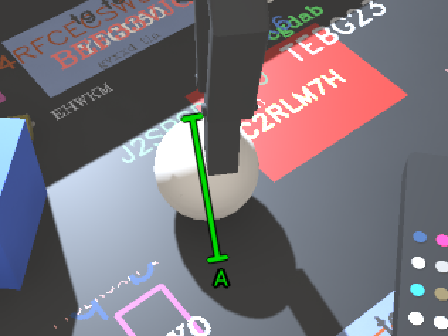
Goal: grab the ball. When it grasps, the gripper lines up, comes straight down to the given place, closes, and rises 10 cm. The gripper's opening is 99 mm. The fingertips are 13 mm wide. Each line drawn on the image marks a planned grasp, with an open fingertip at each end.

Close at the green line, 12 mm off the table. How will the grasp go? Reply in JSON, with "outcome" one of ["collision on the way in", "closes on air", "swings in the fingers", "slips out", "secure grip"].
{"outcome": "secure grip"}
